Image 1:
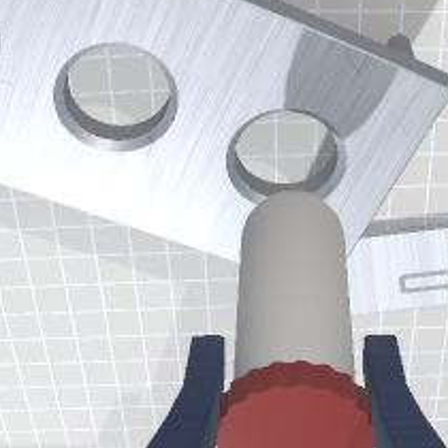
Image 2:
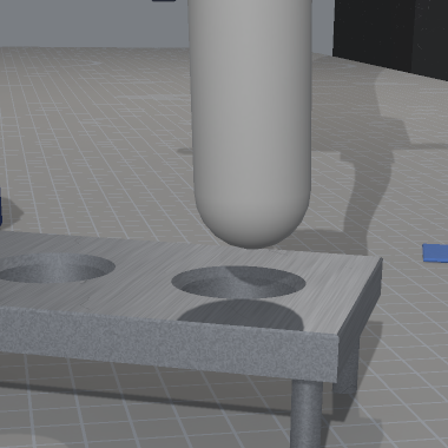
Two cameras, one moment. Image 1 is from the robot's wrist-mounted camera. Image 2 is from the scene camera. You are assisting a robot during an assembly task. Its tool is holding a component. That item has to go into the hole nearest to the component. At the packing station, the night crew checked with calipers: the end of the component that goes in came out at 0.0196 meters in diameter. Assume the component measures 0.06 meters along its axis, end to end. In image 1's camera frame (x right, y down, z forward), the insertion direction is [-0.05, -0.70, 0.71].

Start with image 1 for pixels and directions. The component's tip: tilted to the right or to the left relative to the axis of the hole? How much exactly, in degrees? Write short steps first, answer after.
Tip at (292, 213)
50 mm back along its center line: (294, 395)
If it were straight, that would be at (305, 394)
The difference has a component of 11.0 px to the left
At about 6.34 px/mm, that's 11.0 / 6.34 = 1.7 mm
Its rear end leans asin(1.7 / 50) = 2° that way, so its tip points to the right
Answer: Right, 2°
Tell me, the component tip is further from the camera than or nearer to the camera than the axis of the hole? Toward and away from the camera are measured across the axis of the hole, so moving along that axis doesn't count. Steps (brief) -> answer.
Image 1: tip at (292, 213), hole at (286, 161)
Image 2: tip at (253, 246), hole at (238, 281)
Let g be the gap along the axis, d the offset away from image 1's camera, and s the offset to the right in image 1
s ≈ 0.5 mm
In image 1 it looks 10.2 mm out along the axis: 0.53 g + 0.85 d = 10.2
In image 2 it looks 5.9 mm out along the axis: 0.97 g - 0.24 d + 0.06 s = 5.9
Solving: g = 7.8 mm, d = 7.1 mm
Answer: Further
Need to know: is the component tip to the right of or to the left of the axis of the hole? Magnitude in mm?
Right, 0.5 mm
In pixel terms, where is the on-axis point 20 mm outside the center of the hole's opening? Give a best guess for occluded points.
(290, 219)
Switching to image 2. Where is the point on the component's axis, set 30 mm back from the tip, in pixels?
(250, 62)
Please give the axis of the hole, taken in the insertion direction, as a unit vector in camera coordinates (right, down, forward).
[-0.02, 0.93, 0.36]
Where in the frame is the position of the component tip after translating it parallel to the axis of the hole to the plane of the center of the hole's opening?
(252, 291)
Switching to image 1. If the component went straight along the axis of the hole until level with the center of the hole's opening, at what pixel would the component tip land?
(291, 191)
